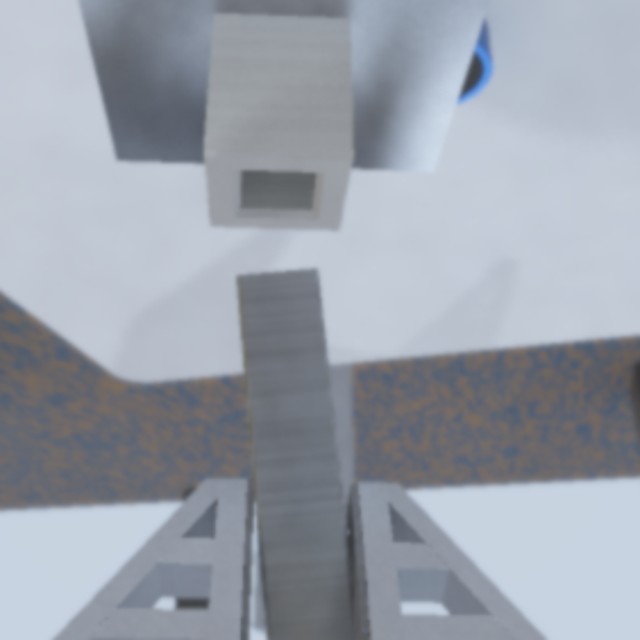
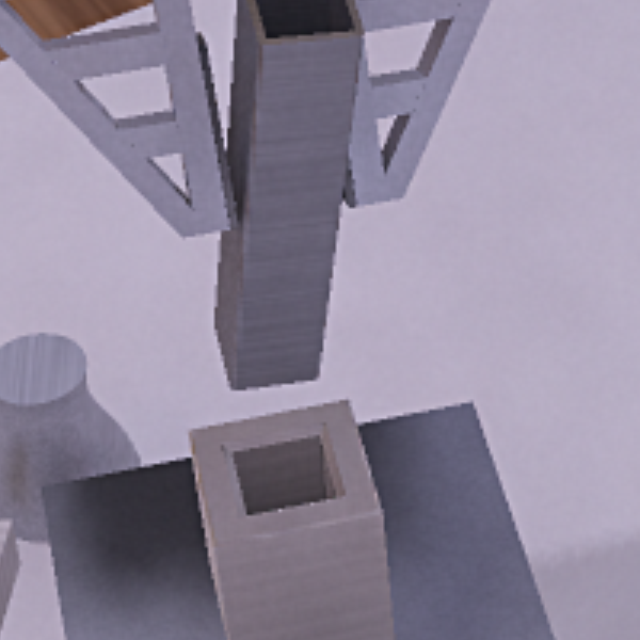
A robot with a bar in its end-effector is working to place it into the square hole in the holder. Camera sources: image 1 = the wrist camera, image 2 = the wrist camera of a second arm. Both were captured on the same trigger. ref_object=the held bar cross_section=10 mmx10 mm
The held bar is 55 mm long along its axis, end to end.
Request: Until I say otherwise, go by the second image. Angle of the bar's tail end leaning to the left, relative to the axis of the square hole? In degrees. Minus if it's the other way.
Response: -8
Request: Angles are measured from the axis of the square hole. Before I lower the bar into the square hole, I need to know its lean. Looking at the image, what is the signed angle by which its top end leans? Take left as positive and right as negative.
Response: -8°
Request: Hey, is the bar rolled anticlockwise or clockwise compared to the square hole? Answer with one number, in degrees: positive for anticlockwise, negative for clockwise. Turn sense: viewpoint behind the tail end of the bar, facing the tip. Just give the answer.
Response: 2
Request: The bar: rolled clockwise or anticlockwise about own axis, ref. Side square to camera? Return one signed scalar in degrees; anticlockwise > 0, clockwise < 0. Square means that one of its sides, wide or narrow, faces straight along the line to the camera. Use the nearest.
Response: 16
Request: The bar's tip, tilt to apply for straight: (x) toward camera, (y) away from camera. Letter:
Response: x
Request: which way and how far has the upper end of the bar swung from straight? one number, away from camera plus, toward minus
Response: -11°
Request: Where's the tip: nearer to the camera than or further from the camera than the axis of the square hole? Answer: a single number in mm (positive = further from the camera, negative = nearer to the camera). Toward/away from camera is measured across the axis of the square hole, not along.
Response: 4
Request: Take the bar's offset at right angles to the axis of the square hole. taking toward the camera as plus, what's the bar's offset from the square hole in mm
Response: -4 mm
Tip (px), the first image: (277, 281)
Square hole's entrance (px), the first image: (276, 195)
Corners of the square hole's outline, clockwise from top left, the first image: (238, 173), (317, 176), (312, 216), (239, 214)
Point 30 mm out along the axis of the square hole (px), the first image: (271, 406)
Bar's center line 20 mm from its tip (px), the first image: (292, 444)
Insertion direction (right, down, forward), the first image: [0.02, -0.89, 0.46]
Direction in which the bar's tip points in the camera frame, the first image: [-0.10, -0.96, 0.26]
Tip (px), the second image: (266, 349)
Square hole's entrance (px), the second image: (283, 469)
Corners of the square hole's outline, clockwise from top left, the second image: (230, 446), (319, 429), (336, 492), (246, 510)
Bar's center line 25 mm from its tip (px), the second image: (280, 205)
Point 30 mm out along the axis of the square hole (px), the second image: (257, 272)
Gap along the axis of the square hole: 15 mm
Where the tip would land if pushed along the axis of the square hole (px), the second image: (279, 444)
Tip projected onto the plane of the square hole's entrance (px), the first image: (279, 179)
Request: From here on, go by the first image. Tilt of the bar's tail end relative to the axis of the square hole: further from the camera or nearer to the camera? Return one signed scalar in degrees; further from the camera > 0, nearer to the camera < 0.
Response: 12
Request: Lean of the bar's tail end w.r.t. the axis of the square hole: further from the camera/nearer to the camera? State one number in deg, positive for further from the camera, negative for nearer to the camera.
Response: 12
